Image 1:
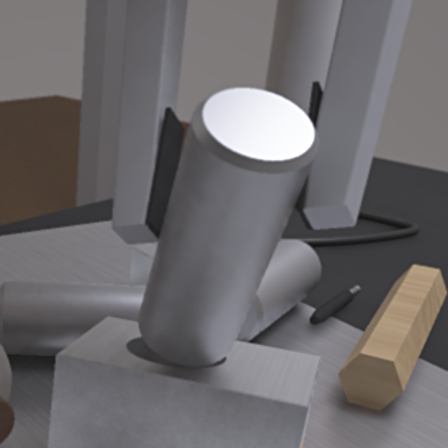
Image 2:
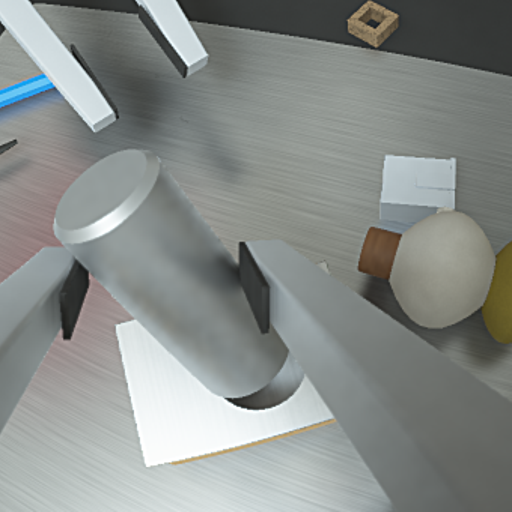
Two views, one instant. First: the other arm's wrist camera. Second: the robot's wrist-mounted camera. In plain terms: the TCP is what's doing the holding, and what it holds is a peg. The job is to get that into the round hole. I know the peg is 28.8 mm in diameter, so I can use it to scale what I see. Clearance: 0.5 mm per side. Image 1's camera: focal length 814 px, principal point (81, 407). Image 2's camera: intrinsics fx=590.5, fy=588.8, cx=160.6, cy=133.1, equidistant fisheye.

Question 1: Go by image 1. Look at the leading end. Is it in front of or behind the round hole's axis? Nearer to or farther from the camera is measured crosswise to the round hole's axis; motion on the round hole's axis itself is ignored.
in front

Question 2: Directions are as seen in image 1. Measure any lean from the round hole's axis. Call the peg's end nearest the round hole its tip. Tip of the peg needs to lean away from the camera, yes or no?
No

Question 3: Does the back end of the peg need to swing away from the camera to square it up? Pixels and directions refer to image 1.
Yes

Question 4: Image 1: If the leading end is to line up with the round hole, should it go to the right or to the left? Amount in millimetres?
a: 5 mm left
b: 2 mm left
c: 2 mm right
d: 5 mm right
b

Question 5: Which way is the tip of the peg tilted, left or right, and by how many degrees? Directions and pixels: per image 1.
Left, 7 degrees

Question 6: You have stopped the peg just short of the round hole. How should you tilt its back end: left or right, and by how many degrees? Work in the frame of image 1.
Left, 7°

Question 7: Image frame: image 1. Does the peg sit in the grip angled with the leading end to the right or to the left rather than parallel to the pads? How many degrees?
31° left
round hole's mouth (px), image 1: (176, 351)
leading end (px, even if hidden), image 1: (185, 330)
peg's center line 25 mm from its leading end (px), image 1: (206, 270)
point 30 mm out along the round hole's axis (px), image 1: (190, 250)
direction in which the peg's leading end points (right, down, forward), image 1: [-0.12, 0.56, 0.82]
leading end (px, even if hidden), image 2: (246, 357)
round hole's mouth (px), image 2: (257, 361)
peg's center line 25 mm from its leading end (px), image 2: (204, 309)
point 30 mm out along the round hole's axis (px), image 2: (244, 349)
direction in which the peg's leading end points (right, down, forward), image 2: [0.53, 0.73, 0.43]
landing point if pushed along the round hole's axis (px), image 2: (249, 360)
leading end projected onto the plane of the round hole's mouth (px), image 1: (182, 353)
